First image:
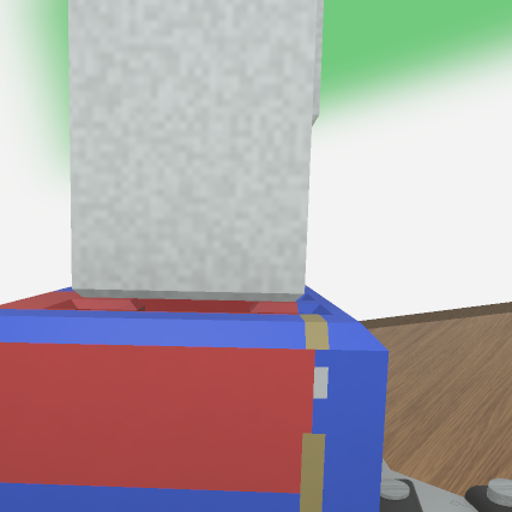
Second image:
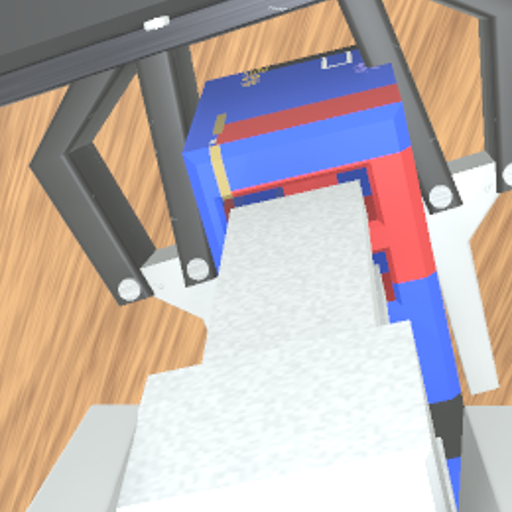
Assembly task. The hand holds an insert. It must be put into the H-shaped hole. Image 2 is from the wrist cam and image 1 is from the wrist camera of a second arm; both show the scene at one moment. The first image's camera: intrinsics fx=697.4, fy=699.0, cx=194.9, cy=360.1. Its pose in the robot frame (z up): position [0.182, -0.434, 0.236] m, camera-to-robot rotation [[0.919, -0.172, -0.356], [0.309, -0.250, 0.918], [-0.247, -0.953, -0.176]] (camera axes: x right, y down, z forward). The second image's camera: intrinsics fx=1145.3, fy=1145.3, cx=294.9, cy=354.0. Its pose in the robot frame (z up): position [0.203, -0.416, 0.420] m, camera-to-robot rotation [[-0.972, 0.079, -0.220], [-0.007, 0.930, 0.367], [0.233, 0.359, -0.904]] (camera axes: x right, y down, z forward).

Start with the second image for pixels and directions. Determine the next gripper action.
It's lined up and straight, so guide it straight in.
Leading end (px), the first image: [194, 291]
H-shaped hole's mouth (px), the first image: [195, 299]
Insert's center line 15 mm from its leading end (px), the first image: [197, 156]
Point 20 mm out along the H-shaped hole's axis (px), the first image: [197, 119]
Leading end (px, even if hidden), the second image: [309, 252]
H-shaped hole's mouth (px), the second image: [310, 253]
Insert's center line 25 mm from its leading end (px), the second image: [309, 311]
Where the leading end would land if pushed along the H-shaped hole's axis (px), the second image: [309, 250]
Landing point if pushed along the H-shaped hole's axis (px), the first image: [194, 300]
